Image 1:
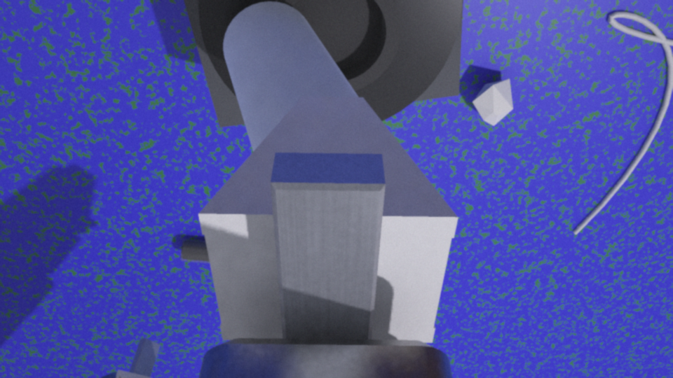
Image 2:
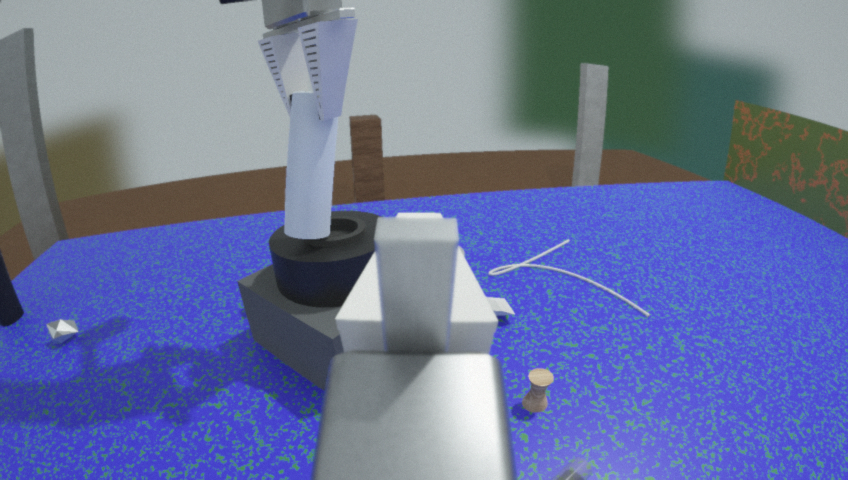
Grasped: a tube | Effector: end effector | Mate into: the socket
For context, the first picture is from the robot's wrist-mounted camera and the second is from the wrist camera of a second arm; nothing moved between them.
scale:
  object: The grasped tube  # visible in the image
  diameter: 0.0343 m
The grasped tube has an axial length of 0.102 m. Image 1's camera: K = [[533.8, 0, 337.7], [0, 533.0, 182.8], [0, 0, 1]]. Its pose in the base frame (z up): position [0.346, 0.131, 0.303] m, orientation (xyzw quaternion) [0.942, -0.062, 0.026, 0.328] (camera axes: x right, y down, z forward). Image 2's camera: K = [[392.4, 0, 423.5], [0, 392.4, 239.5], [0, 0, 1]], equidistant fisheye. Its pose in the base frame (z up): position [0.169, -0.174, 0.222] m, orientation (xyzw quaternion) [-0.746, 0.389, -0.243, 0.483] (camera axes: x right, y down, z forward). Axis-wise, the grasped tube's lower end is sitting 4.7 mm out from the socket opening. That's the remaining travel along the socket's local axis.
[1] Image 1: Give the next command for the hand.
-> Tilt the tube's rear end 11° left, pivoting on its tip. Shift the tube 25 mm right. Then push it straight in.
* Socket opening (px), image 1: [335, 36]
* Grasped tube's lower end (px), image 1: [269, 47]
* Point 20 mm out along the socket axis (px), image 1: [340, 58]
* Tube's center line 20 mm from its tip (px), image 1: [280, 69]
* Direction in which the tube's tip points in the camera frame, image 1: [-0.29, -0.59, 0.76]
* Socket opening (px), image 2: [333, 227]
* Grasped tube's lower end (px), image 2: [307, 232]
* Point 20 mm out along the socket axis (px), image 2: [330, 203]
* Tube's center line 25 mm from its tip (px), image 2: [308, 199]
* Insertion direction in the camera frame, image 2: [0.01, 0.91, 0.41]
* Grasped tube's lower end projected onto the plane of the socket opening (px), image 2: [307, 238]
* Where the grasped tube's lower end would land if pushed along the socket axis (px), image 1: [269, 42]
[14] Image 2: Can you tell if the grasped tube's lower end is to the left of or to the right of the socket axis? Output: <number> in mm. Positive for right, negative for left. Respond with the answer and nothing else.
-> -21
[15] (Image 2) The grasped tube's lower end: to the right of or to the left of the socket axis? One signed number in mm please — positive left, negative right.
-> +21
